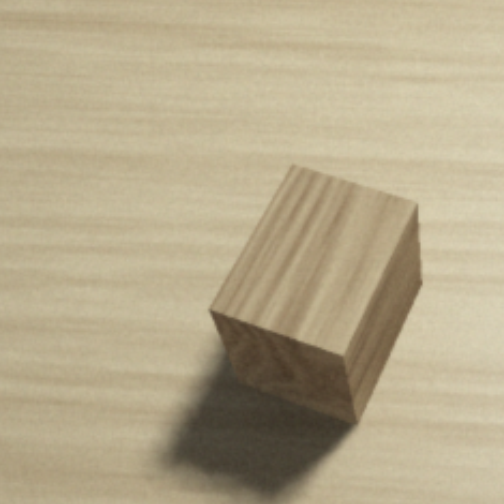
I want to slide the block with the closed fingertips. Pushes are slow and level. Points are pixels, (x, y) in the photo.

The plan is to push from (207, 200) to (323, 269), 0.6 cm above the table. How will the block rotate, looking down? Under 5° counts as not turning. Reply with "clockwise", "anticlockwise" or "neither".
clockwise
